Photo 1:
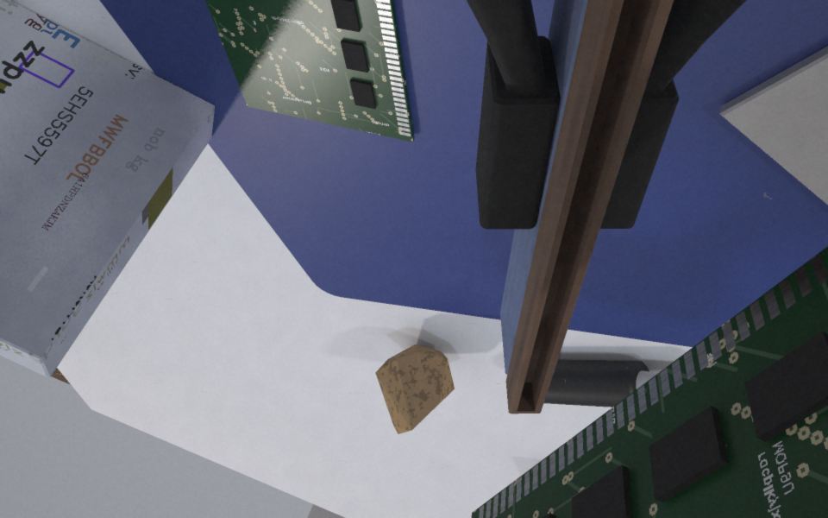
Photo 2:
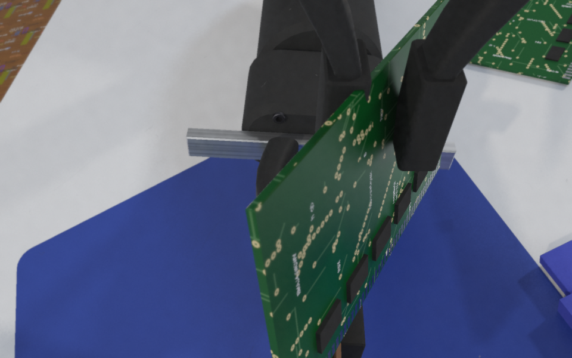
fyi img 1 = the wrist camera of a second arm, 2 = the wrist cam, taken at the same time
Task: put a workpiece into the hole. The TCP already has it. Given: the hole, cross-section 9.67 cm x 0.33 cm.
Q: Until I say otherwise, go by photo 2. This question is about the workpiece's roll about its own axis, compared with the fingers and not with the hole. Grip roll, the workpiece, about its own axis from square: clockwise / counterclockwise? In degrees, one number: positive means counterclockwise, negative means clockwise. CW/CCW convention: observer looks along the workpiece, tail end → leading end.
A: -31
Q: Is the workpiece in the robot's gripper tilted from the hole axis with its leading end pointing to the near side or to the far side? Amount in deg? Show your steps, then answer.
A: If it were straight, the workpiece would be seen about 33° from end-on
It's seen about 43° from end-on
Its tail end leans 43 - 33 = 10° to the far side, so its leading end points to the near side
=> 10° to the near side
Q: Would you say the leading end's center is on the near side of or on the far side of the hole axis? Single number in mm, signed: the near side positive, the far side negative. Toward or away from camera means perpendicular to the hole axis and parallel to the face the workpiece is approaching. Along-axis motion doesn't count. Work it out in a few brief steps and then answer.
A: Photo 2: leading end at x=379, y=267, hole at x=329, y=320
Photo 1: leading end at x=695, y=350, hole at x=568, y=261
Let g be the gap along the axis, d the offset away from photo 2's camera, and s the offset to the right in photo 2
s ≈ 8.8 mm
In photo 2 it looks 16.1 mm out along the axis: 0.44 g + 0.9 d - 0.06 s = 16.1
In photo 1 it looks 12.1 mm out along the axis: 0.82 g - 0.48 d + 0.3 s = 12.1
Solving: g = 17.4 mm, d = 10.0 mm
=> -10.0
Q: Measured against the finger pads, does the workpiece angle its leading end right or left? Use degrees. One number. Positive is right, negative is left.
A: +6
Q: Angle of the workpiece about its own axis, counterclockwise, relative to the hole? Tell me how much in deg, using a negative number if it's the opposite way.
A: -28
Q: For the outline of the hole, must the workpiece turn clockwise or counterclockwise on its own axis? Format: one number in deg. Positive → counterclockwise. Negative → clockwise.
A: +28
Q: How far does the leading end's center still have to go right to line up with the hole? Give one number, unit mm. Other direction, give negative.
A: -8.8
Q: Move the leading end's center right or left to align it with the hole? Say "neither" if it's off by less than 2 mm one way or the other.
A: Left
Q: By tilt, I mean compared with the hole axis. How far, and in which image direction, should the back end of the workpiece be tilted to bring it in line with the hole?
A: 11° to the right
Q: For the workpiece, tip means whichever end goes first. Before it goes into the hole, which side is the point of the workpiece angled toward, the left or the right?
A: It's angled toward the right.
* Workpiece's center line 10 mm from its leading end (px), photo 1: x=708, y=422
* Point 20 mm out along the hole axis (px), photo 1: x=588, y=397
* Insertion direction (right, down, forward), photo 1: [-0.01, -0.81, 0.58]
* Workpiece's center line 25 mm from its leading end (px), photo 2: x=381, y=192
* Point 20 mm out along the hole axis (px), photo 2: x=337, y=284
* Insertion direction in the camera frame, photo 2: [-0.04, 0.64, 0.77]
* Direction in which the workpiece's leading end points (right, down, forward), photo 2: [0.09, 0.79, 0.61]
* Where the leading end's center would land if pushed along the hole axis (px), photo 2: x=368, y=299
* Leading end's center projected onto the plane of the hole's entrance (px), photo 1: x=665, y=230
